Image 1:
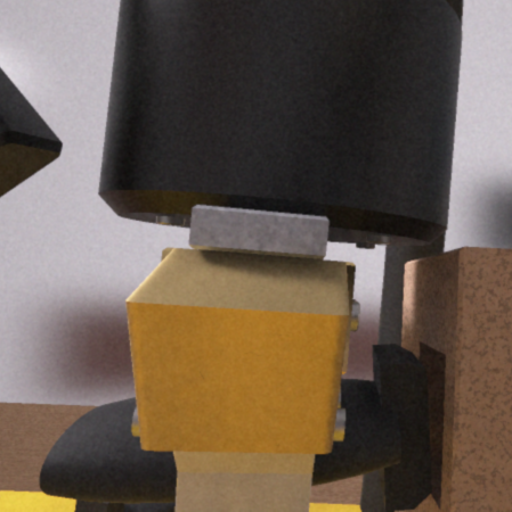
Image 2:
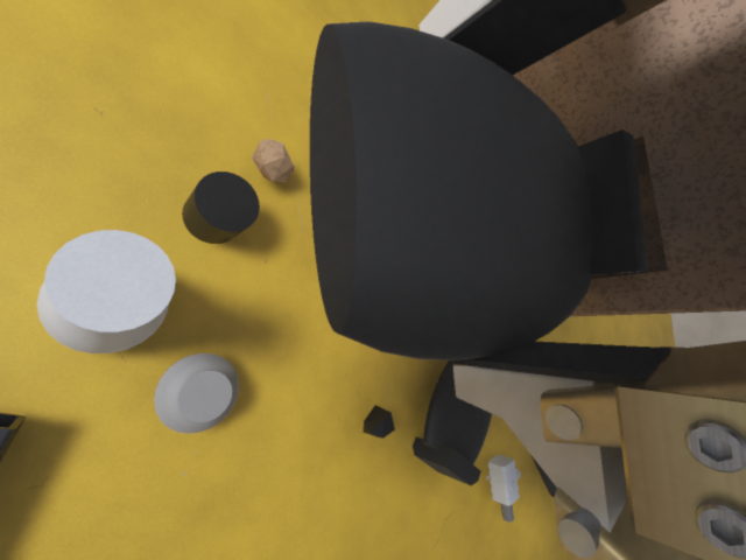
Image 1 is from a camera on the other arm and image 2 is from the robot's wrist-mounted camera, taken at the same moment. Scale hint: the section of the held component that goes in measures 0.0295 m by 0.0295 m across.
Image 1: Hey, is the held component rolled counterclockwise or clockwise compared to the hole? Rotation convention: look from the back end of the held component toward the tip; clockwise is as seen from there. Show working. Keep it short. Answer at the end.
Across its tip, its midline runs from (419, 360) to (423, 471)
Matched to the hole, that would run from (418, 360) to (424, 472)
So it's rolled about 2° clockwise
Answer: Clockwise
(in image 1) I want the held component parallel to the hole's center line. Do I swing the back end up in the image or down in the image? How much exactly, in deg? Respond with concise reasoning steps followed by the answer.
Tip at (421, 415)
50 mm back along its center line: (191, 435)
If it were straight, that would be at (189, 416)
The difference has a component of 19.1 px down in the image
At about 4.92 px/mm, that's 19.1 / 4.92 = 3.9 mm
Its back end leans asin(3.9 / 50) = 4° that way, so its tip points up in the image
Answer: Up, 4°
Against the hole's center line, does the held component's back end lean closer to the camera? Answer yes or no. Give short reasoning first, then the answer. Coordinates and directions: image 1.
Tip at (421, 415)
50 mm back along its center line: (191, 435)
If it were straight, that would be at (189, 416)
The difference has a component of 2.6 px farther from the camera
At about 0.87 px/mm, that's 2.6 / 0.87 = 3.0 mm
Its back end leans asin(3.0 / 50) = 3° that way, so its tip points closer to the camera
Answer: No
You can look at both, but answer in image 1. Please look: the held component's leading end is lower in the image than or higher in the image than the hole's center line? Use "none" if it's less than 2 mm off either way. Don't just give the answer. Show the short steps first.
Tip at (421, 415), hole at (428, 415)
Gap along the axis ≈ 1.8 mm
Pushed straight in, it lands at (429, 415)
Its miss has a component of 0.2 px up in the image
Scale that way ≈ 4.54 px/mm
Offset = 0.2 / 4.54 = 0.0 mm
Answer: none
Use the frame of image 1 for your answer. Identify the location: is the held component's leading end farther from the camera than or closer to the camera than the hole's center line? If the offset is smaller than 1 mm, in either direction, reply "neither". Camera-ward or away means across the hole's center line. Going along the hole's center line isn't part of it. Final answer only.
neither
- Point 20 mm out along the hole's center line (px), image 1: (340, 416)
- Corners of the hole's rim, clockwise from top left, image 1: (419, 341), (446, 354), (440, 510), (415, 465)
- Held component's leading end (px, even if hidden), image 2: (578, 219)
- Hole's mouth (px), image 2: (580, 219)
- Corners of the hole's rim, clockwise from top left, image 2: (515, 181), (643, 135), (667, 270), (531, 285)
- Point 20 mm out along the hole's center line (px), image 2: (545, 213)
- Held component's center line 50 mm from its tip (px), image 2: (436, 194)
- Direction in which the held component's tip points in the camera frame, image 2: [0.82, -0.01, 0.57]
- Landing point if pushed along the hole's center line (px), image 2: (580, 219)
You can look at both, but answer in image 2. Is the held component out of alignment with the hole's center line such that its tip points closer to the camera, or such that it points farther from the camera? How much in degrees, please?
Closer, 6°
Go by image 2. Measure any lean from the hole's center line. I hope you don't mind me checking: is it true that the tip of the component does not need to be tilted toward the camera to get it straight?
Yes
